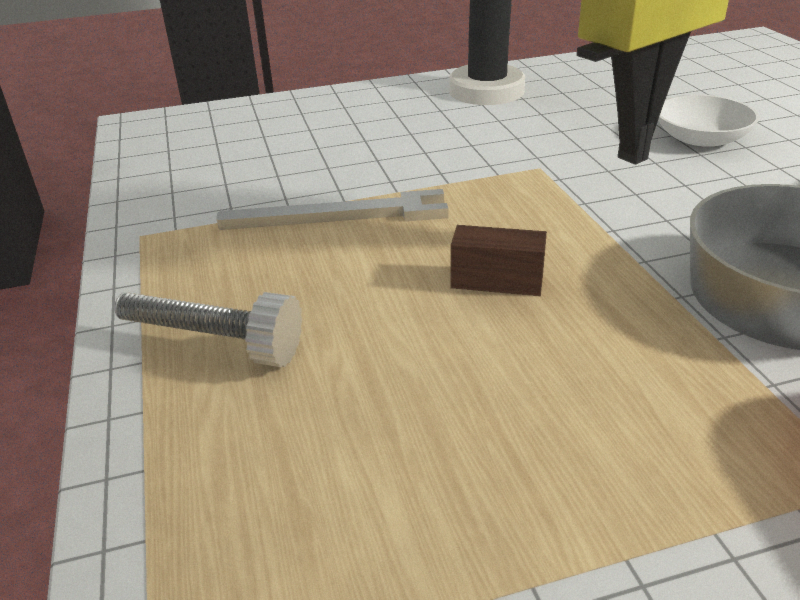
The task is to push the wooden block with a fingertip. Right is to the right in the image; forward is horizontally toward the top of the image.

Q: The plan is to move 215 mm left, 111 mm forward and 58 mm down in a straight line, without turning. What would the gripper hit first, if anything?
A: Nothing
